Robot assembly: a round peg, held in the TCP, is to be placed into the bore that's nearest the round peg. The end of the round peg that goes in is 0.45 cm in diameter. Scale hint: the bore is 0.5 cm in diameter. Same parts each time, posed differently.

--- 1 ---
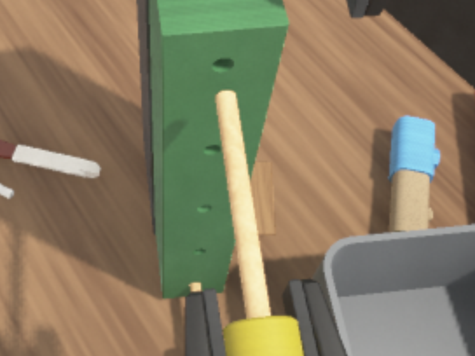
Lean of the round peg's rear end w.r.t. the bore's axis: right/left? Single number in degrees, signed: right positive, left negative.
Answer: -2

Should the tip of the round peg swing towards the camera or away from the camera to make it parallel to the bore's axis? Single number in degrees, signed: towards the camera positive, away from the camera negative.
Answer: -4

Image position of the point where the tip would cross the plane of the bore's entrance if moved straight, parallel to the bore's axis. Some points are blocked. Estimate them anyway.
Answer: (221, 73)

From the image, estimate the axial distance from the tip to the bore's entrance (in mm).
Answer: 5.8

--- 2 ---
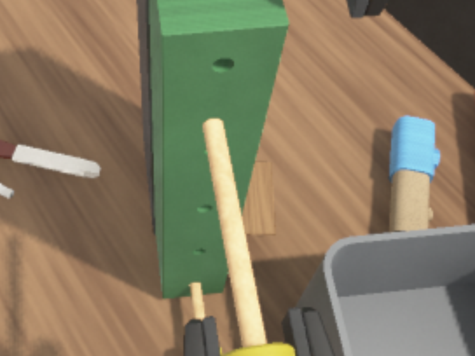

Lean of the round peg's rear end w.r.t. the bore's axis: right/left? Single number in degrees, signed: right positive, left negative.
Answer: 1

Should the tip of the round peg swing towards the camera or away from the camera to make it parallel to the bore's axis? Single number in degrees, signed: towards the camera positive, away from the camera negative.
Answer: -2

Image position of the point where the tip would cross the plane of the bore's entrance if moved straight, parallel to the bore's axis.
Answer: (205, 86)

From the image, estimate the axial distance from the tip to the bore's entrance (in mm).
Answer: 10.0

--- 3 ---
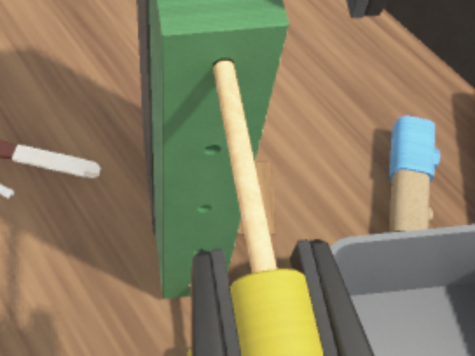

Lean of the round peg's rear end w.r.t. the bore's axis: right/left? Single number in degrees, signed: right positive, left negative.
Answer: 0

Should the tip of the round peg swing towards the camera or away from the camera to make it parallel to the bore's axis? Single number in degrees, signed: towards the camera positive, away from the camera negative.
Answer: 0

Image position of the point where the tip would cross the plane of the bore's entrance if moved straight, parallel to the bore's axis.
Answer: (223, 65)

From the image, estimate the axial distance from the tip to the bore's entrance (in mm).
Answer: 0.1

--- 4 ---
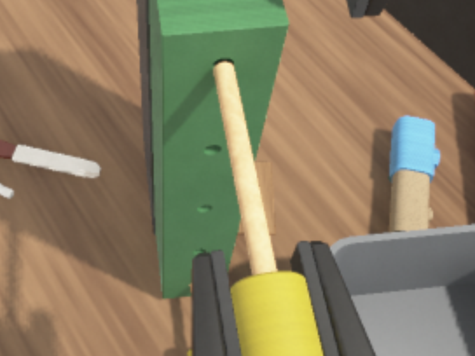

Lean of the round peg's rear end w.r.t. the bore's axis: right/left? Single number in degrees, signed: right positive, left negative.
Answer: 0

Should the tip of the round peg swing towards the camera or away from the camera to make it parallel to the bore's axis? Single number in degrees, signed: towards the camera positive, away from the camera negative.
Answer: 0

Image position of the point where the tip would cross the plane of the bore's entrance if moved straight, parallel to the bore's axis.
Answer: (222, 65)

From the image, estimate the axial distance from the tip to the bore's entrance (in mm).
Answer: 0.6

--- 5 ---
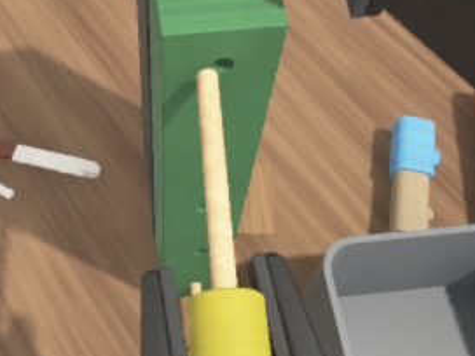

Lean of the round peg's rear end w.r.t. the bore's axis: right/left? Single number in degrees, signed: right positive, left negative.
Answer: -5

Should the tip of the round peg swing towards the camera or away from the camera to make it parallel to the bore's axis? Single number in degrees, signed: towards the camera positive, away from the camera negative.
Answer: -1

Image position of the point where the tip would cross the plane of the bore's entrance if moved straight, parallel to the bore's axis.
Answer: (205, 66)

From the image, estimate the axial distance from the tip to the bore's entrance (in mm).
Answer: 2.0
